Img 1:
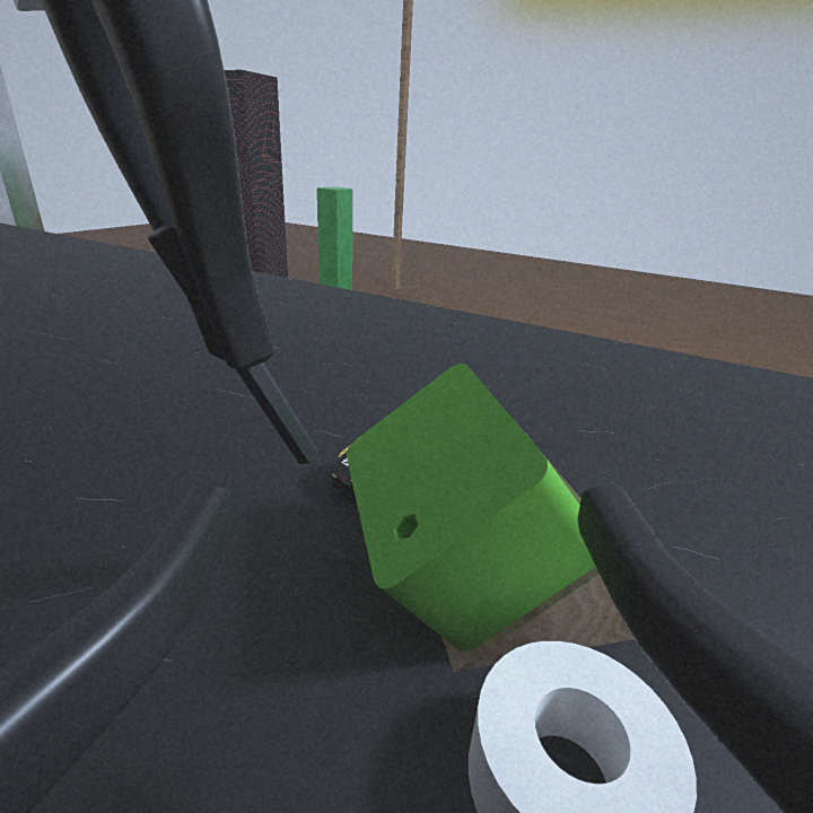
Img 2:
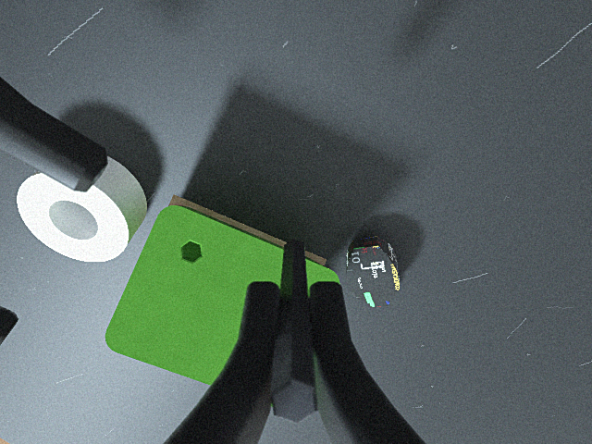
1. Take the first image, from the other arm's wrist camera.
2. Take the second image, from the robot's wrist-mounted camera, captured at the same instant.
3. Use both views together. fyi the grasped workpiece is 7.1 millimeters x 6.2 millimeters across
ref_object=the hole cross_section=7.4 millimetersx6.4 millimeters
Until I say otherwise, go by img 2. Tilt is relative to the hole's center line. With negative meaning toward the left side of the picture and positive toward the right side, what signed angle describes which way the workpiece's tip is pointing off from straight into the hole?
+10°
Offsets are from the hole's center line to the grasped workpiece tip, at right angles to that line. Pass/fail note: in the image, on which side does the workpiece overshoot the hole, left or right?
Right
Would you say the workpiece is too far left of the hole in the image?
No
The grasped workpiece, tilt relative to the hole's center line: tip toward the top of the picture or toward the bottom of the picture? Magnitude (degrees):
up, 11°
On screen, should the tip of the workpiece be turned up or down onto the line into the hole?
down
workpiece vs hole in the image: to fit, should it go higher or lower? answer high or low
low
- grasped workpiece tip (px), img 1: (308, 457)
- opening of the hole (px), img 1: (405, 526)
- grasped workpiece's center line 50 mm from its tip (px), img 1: (216, 315)
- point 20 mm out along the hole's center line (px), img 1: (359, 483)
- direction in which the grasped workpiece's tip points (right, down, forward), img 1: [0.33, 0.74, 0.58]
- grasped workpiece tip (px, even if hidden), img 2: (294, 249)
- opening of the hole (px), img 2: (191, 251)
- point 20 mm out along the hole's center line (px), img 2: (186, 258)
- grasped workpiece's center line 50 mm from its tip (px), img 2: (294, 326)
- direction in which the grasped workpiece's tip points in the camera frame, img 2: [0.00, -0.21, 0.98]
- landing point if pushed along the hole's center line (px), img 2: (285, 243)
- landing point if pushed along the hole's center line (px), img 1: (348, 493)
